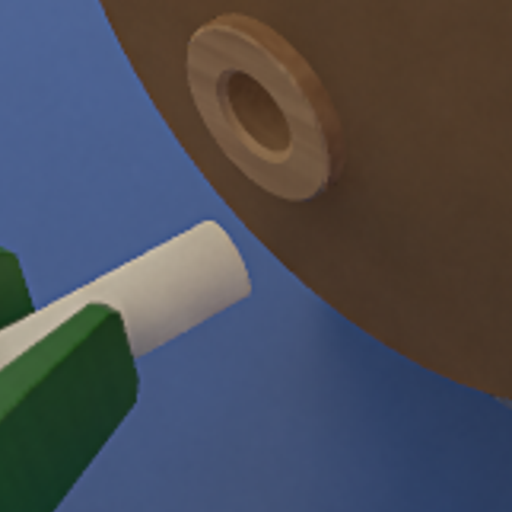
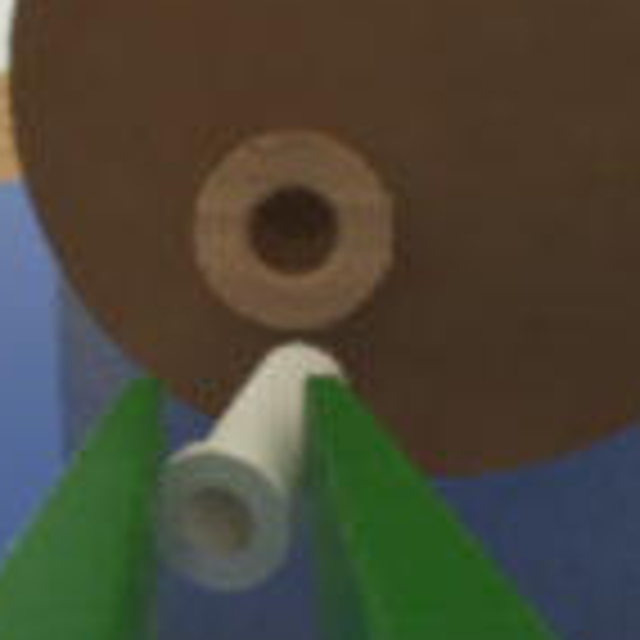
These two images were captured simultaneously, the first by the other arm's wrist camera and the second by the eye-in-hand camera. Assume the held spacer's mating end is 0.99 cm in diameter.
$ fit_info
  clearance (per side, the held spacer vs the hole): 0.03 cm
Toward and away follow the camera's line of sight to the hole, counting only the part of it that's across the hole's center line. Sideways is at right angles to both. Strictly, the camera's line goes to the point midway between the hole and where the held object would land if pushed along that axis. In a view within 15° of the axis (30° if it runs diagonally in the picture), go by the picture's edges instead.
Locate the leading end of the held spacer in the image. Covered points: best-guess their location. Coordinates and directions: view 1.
(227, 258)

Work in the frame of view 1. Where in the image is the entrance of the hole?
(253, 116)

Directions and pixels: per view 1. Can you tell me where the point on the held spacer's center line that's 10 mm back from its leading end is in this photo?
(152, 299)

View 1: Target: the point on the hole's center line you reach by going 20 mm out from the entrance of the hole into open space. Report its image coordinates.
(117, 212)

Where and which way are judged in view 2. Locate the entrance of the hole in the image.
(293, 235)

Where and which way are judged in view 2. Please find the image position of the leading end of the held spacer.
(301, 388)

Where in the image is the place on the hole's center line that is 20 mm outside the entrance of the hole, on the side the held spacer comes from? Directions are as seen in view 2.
(285, 289)

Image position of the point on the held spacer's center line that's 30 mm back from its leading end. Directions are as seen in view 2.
(222, 512)

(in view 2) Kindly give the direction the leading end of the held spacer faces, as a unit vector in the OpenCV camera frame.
[0.29, -0.20, 0.94]

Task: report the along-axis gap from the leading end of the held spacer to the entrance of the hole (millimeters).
8 mm

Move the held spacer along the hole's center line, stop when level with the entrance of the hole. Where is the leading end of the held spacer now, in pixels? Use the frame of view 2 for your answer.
(304, 361)

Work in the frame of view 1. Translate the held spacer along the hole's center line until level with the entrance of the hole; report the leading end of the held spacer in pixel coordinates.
(277, 219)

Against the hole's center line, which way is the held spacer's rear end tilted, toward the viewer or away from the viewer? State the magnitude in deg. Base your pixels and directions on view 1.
Away, 9°

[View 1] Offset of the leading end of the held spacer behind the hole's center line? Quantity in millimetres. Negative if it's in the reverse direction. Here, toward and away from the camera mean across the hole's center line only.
10

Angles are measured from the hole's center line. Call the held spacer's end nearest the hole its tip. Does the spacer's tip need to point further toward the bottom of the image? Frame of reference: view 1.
No

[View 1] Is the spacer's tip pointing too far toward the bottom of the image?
Yes

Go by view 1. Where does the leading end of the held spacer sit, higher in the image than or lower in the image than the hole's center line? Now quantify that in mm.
Lower, 11 mm
